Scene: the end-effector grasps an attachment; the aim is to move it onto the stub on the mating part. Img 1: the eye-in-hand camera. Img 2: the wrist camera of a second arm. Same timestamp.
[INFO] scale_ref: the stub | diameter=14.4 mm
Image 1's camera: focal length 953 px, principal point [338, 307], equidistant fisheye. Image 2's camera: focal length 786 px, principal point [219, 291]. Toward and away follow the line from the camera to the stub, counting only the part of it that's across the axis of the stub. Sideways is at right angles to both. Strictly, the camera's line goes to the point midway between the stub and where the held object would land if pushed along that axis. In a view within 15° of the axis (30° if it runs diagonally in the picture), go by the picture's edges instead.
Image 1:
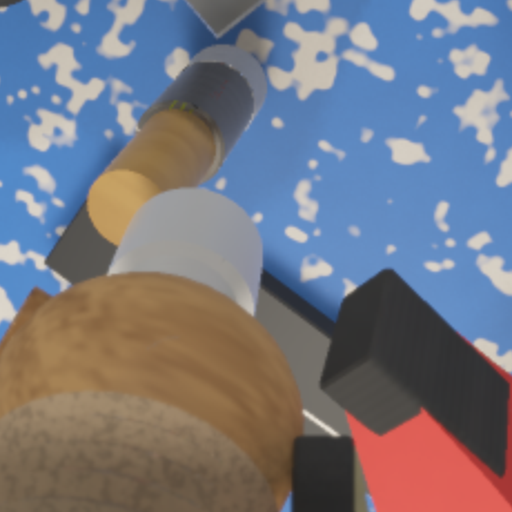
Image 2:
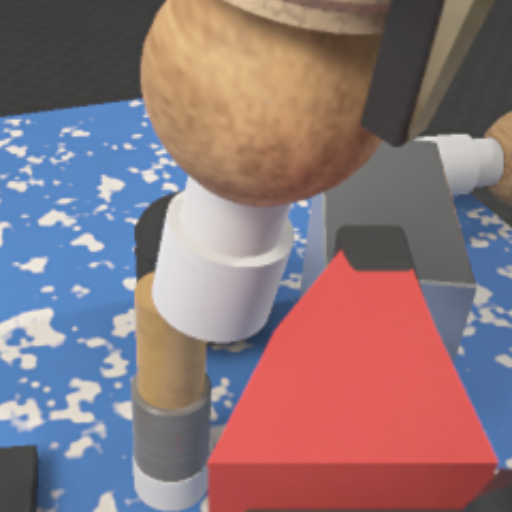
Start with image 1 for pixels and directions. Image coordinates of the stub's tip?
[128, 210]

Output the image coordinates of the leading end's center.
[193, 251]

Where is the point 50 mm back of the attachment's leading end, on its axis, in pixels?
[134, 464]

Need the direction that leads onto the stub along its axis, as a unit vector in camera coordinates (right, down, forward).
[0.17, -0.55, 0.82]

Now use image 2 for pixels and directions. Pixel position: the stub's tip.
[171, 291]

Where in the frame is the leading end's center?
[211, 299]

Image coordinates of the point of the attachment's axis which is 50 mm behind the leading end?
[280, 39]

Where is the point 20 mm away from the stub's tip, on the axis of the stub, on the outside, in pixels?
[171, 204]

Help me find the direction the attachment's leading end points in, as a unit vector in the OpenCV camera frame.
[-0.20, 0.72, 0.67]

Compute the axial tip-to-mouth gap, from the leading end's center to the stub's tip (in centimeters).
0.69 cm

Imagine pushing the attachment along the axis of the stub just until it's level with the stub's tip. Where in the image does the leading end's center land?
[209, 328]

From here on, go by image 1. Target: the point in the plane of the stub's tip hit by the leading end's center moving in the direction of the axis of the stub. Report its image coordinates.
[206, 229]

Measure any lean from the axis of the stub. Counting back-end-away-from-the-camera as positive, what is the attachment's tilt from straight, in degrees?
-8 degrees

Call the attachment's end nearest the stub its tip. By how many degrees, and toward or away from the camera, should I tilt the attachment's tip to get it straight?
8 degrees, toward the camera.

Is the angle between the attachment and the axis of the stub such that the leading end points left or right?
left

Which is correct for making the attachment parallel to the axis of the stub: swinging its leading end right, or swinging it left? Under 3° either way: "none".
right

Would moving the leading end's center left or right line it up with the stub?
left

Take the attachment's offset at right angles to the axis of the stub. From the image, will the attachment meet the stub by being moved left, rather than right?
Yes

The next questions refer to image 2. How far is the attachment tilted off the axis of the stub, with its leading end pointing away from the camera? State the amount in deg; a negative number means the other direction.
5

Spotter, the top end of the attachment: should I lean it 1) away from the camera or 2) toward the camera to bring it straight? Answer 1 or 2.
1

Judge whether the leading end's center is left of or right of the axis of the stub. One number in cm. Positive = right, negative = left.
0.75
